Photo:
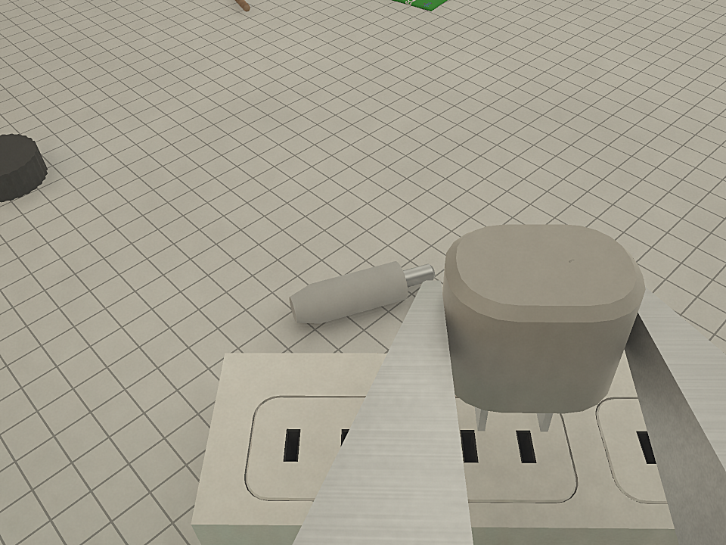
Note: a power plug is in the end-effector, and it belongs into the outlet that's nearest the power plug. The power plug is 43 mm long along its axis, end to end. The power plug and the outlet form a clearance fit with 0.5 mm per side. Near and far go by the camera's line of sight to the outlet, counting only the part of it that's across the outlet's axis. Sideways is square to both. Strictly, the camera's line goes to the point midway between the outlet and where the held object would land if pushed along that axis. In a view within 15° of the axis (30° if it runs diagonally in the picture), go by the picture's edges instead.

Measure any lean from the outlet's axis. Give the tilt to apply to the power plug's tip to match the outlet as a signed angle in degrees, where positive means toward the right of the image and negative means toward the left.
-3°
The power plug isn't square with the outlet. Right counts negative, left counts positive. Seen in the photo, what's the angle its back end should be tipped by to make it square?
-3°
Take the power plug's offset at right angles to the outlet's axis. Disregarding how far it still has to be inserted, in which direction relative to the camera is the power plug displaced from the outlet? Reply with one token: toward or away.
toward
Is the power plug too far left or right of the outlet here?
right
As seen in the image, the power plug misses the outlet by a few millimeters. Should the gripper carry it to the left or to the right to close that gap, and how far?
To the left, 1.0 mm
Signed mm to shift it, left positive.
1.0 mm
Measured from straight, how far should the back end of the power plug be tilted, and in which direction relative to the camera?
4°, toward the camera
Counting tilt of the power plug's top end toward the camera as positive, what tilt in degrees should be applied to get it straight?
4°
